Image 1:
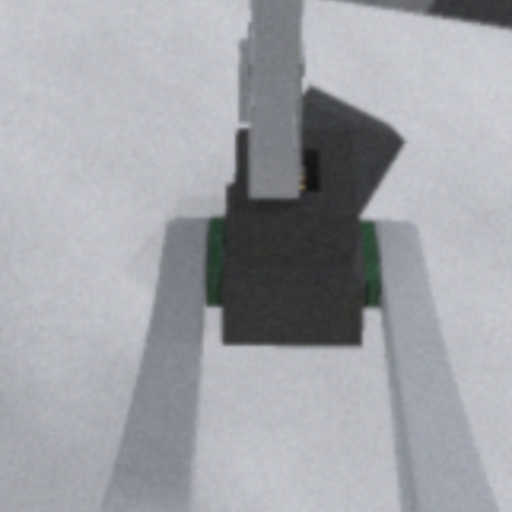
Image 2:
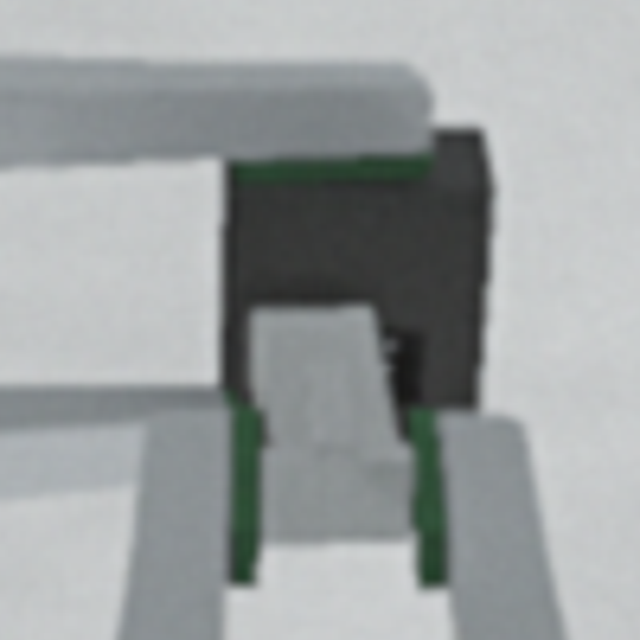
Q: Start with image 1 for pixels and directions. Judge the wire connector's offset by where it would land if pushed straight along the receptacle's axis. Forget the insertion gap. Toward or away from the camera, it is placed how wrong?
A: Too much toward the camera
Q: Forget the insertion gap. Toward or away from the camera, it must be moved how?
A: Away from the camera
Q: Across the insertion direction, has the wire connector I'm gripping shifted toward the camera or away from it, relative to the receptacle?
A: It has shifted toward the camera.
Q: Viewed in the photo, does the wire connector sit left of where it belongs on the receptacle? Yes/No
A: Yes
